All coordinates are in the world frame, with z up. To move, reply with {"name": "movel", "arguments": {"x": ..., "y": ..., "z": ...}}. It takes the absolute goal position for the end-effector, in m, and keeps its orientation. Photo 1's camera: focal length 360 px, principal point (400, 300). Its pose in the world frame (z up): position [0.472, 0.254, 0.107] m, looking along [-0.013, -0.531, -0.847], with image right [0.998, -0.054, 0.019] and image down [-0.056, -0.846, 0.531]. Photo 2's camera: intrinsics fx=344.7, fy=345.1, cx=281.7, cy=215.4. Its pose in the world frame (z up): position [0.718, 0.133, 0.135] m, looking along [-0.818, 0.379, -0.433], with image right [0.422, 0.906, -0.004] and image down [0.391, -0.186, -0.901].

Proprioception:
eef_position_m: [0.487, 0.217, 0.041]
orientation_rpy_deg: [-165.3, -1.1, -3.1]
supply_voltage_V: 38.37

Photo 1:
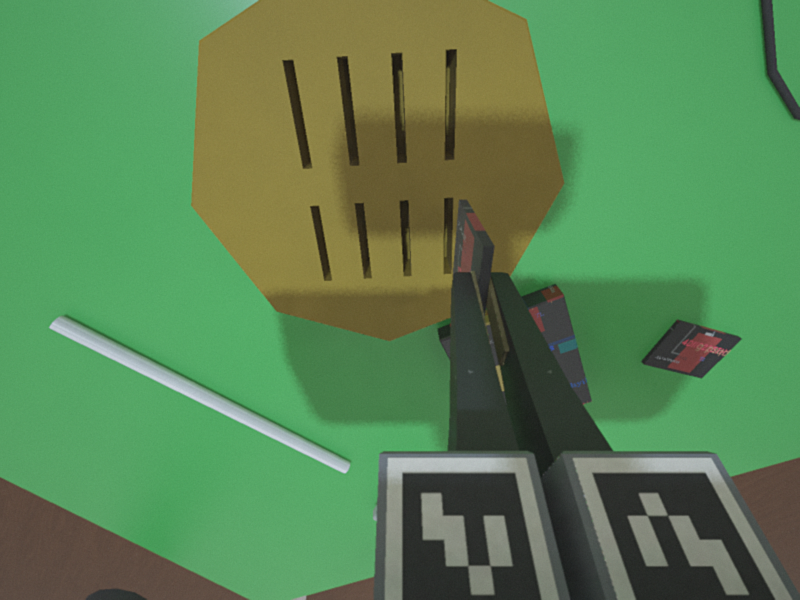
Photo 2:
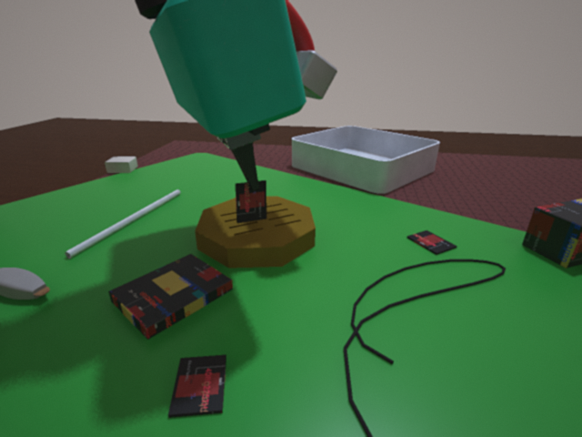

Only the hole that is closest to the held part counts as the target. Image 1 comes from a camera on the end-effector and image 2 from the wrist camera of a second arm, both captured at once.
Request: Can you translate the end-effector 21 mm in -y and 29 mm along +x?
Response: {"name": "movel", "arguments": {"x": 0.516, "y": 0.196, "z": 0.041}}
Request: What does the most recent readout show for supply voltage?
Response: 38.37 V
